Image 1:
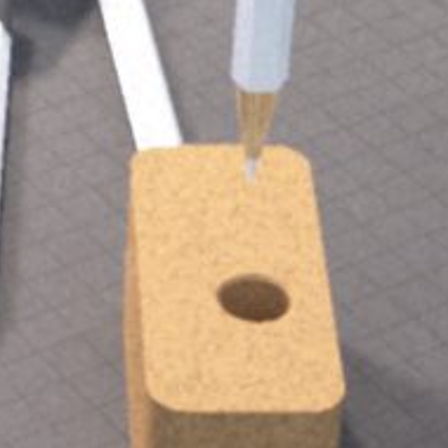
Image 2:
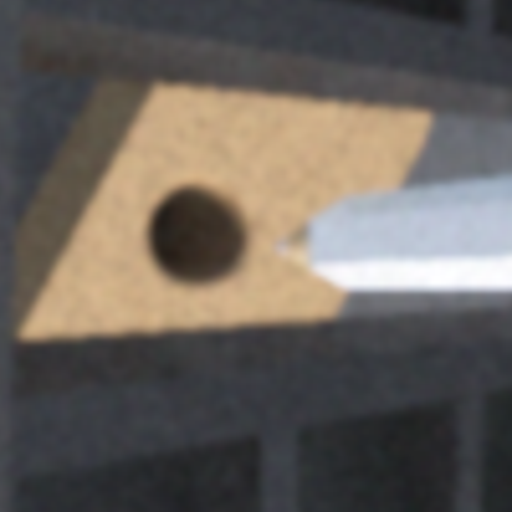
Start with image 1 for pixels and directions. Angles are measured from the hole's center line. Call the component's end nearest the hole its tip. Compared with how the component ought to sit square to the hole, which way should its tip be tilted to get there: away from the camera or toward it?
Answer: Toward it
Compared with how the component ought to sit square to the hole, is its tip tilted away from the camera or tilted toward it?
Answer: Away from the camera
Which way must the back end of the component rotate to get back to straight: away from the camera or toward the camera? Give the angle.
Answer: Away from the camera, 2.6°
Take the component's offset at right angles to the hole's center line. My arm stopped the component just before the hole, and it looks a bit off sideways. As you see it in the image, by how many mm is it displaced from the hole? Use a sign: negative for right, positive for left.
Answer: +2.5 mm
